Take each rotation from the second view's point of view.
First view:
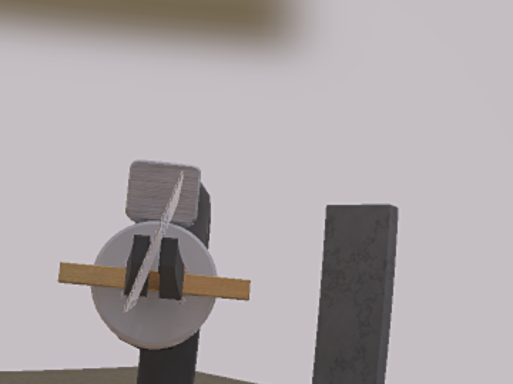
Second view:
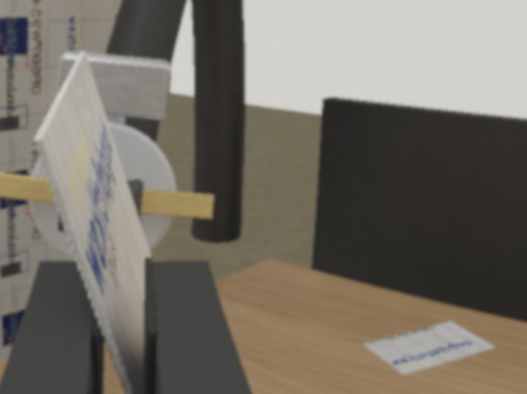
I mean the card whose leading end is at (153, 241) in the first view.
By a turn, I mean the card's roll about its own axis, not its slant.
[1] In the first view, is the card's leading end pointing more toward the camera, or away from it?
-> Toward
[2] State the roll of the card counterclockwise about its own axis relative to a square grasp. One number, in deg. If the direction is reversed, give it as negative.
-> 17
